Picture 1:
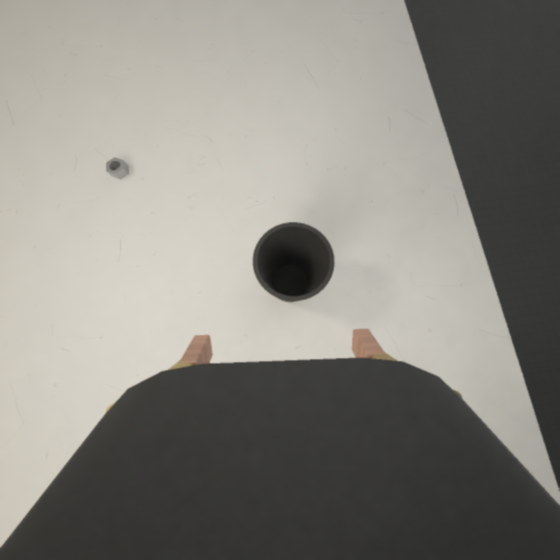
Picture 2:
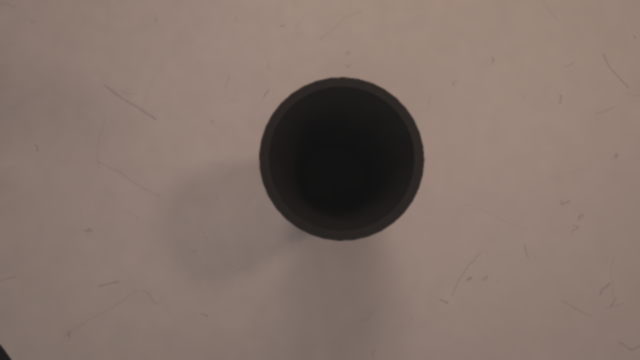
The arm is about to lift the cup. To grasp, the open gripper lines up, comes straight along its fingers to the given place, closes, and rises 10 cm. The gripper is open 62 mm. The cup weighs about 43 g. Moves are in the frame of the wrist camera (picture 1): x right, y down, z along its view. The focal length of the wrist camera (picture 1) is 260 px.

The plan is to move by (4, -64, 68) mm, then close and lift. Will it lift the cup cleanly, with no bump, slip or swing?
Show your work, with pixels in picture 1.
Open fingertips: (243, 230) and (331, 226)
Their height above the table: 93 mm
Way in: clear.
Between the pads: nothing. They close 10 mm short of it.
Answer: No.
